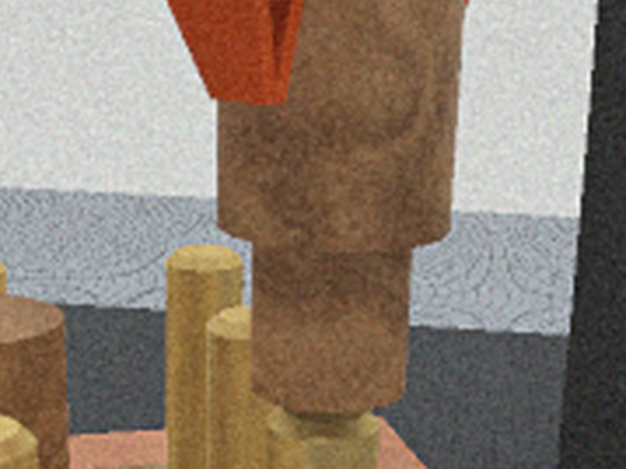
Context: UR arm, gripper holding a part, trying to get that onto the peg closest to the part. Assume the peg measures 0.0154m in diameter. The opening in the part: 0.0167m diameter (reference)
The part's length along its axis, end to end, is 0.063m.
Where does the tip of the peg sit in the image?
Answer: x=323, y=407
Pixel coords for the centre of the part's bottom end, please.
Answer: x=327, y=387
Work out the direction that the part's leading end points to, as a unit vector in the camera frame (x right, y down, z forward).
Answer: [-0.03, 0.94, 0.35]
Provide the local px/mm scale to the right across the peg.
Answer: 7.4
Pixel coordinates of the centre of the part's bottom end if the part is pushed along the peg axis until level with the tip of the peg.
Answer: x=326, y=408
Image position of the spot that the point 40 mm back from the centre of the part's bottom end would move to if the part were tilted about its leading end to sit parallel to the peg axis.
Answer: x=337, y=82
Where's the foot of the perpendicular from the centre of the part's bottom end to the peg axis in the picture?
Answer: x=324, y=386
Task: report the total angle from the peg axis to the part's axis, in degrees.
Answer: 0.1 degrees
